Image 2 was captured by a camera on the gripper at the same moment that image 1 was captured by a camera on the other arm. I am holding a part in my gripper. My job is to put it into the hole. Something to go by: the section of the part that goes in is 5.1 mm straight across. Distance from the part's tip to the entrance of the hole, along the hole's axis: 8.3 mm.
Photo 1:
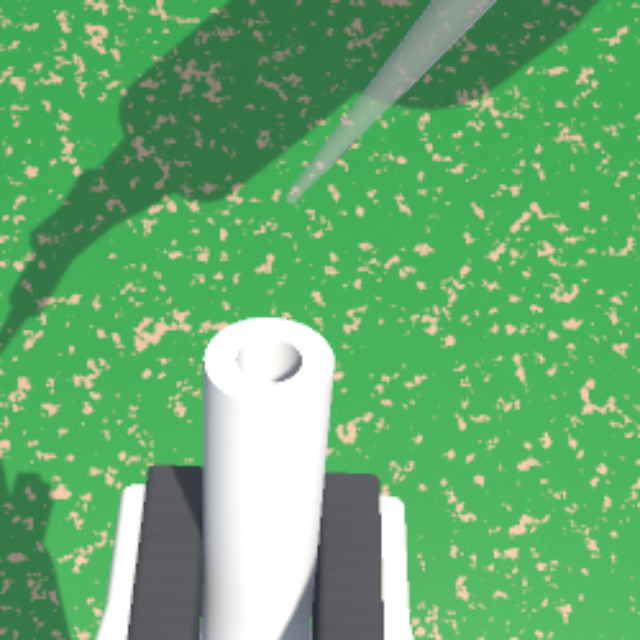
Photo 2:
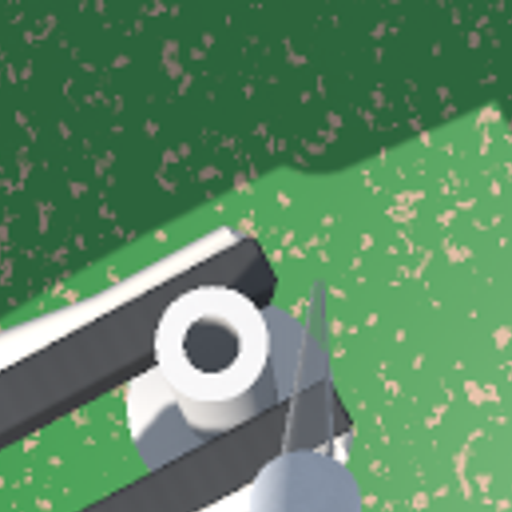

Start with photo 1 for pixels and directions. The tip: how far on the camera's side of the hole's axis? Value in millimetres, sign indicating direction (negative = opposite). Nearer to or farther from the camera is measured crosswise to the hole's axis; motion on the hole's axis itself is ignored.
-11.3
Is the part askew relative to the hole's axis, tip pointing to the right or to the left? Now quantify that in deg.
left, 26.1°
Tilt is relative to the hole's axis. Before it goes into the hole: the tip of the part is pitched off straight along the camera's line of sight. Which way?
Away from the lens
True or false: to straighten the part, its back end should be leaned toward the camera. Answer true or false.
false
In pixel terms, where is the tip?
(290, 198)
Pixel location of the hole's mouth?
(269, 360)
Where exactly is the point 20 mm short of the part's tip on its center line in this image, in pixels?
(417, 53)
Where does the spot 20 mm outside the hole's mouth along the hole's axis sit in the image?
(278, 160)
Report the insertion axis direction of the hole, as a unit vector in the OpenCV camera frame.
[-0.01, 0.63, 0.78]
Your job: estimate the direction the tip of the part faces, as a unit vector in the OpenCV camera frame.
[-0.43, 0.33, 0.84]
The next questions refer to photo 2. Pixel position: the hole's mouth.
(211, 344)
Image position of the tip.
(318, 284)
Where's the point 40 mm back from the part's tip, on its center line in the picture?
(307, 467)
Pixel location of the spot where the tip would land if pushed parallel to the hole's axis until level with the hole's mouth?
(318, 298)
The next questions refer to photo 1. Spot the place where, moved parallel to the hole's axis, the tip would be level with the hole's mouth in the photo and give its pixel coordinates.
(286, 275)
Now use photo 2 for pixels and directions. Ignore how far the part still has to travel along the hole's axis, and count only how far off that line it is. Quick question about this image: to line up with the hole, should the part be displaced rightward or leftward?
It should be displaced leftward.
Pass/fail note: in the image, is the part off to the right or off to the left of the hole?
Off to the right
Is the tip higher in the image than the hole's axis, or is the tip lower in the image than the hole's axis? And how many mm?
higher, 4.3 mm
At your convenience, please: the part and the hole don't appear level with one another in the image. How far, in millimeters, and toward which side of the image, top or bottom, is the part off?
Toward the top, 4.3 mm
